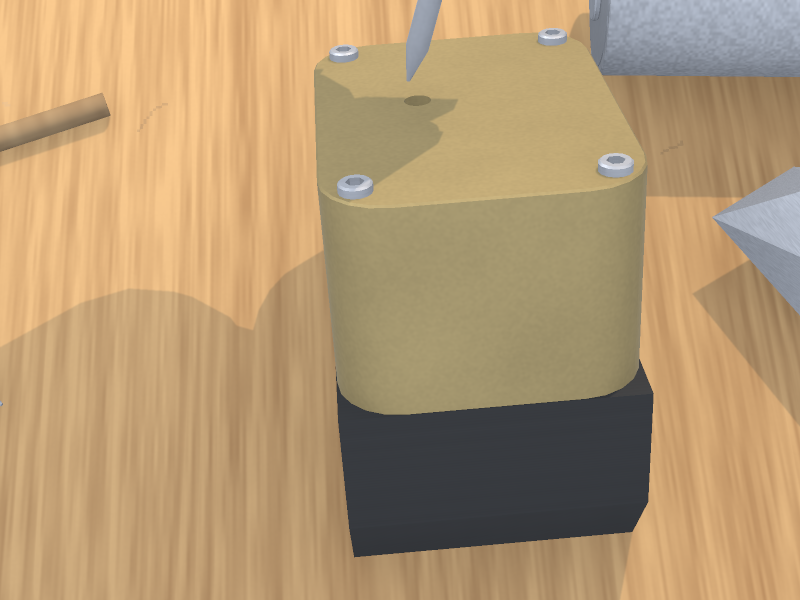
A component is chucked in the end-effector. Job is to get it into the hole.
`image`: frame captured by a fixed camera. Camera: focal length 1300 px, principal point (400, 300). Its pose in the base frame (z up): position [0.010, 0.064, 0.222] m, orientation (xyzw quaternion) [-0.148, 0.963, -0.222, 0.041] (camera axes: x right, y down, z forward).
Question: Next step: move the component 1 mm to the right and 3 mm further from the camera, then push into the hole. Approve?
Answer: Not yet. Swing the component's back end 18.0° to the left and 5.8° nearer to the camera, pivoting on its tip. Then make that move, and slide it straight in.
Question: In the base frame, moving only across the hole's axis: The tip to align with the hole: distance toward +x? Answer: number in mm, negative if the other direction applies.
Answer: 0
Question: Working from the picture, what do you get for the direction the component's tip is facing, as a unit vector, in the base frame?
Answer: [0.06, 0.66, -0.75]
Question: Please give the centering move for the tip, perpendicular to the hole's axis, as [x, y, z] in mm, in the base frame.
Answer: [-0.4, -3.0, -1.7]
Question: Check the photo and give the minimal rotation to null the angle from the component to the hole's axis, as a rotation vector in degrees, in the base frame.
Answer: [-10, 12, 10]
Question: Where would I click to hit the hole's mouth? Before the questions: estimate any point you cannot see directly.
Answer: (417, 100)
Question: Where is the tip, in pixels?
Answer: (408, 81)
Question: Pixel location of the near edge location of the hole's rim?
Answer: (417, 105)
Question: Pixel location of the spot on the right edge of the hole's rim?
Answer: (431, 99)
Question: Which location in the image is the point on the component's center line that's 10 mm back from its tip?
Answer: (424, 20)
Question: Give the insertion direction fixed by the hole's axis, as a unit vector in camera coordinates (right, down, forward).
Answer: [0.06, 0.85, 0.52]
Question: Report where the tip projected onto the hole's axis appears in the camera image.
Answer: (416, 73)
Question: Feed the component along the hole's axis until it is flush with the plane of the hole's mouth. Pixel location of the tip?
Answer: (409, 108)
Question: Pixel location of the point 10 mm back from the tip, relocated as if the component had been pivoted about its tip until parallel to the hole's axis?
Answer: (404, 20)
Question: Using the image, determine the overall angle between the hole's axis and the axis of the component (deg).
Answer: 18.9
